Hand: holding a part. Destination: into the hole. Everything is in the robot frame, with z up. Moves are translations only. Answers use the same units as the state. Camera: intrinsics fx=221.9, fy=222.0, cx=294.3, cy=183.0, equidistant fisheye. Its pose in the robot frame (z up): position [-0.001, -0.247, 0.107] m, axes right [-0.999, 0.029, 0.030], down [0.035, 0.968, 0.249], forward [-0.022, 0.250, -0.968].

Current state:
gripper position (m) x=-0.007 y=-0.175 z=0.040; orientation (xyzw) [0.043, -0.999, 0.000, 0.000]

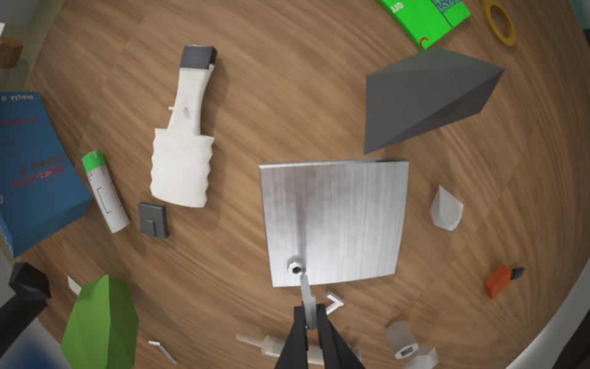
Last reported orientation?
[0.043, -0.999, 0.000, 0.000]
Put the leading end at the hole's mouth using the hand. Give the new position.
x=-0.004 y=-0.178 z=0.037
